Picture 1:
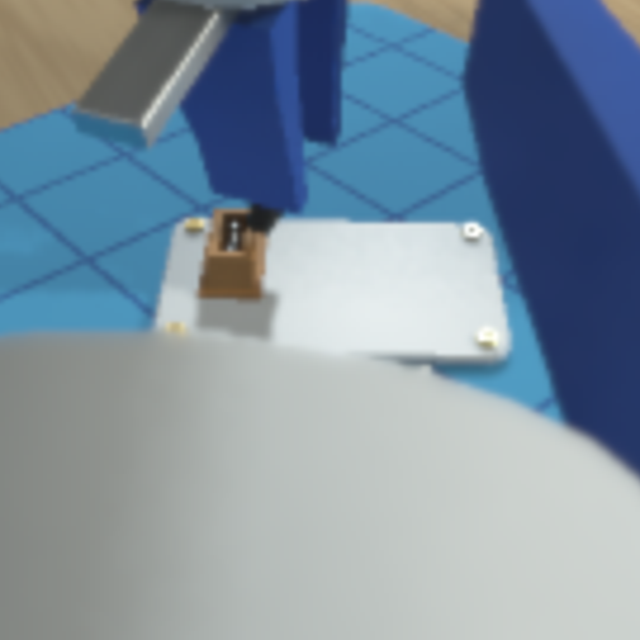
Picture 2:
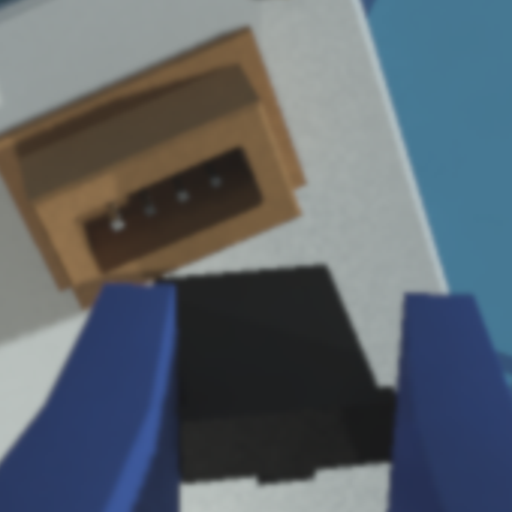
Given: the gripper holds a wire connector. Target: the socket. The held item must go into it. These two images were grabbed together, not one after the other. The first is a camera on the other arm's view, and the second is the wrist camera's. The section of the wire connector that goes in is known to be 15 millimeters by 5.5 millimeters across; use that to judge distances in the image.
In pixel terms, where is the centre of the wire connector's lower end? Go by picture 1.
(269,216)
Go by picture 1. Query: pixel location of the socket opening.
(233,231)
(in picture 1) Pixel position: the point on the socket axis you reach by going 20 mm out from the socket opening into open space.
(231,159)
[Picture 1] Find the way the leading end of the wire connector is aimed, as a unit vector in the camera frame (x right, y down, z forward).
[-0.03, 0.84, 0.54]
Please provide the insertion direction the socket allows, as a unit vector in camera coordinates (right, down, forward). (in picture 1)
[0.04, 0.87, 0.49]
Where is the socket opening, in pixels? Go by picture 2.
(169,211)
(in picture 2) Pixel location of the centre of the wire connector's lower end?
(240,296)
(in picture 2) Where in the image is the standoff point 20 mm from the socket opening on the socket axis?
(215,328)
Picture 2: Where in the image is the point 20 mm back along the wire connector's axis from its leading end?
(289,441)
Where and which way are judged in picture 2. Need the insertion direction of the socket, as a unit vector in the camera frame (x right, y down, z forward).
[-0.21, -0.61, 0.76]
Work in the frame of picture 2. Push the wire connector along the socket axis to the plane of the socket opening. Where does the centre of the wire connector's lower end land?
(234,281)
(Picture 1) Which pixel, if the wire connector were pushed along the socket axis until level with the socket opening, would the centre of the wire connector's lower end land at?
(269,226)
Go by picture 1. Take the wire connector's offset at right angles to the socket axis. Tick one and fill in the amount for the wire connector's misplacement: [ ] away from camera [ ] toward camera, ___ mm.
Away from camera, 2 mm
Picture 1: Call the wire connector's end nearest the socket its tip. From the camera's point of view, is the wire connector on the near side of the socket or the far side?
The far side.
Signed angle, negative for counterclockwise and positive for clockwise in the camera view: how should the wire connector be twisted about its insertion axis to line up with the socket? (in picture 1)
-20.1°
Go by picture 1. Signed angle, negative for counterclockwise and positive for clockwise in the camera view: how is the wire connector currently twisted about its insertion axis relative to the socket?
20.1°
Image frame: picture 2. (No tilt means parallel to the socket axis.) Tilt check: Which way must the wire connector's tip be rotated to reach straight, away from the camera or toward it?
The tip must be rotated 4.5° away from the camera.
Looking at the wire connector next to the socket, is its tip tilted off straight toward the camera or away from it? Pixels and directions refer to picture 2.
Its tip is tilted off toward the camera.
